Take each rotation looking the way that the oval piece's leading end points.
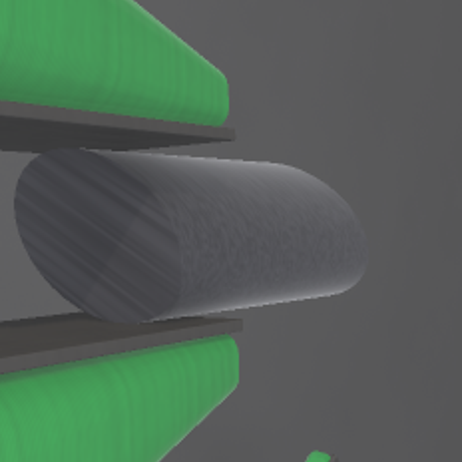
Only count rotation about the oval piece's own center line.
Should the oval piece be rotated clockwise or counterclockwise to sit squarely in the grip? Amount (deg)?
counterclockwise, 30 deg
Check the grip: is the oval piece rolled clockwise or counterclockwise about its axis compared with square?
clockwise
